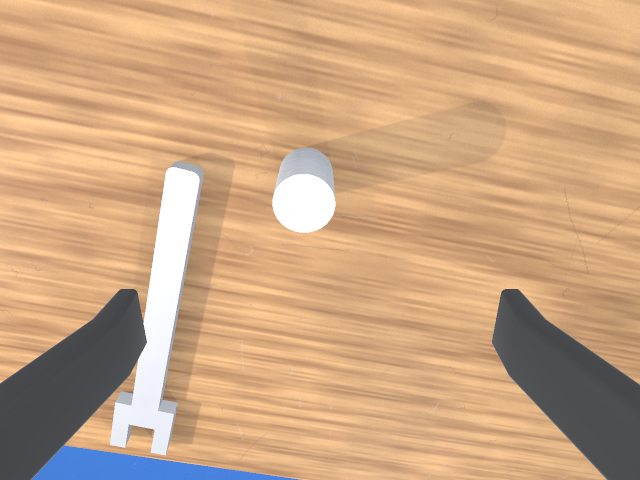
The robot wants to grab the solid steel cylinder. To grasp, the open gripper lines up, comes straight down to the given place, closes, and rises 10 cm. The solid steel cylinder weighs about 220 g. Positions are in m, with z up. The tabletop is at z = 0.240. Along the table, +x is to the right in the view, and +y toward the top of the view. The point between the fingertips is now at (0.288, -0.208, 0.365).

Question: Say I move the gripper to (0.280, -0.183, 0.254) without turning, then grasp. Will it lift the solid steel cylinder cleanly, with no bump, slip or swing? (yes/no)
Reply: no
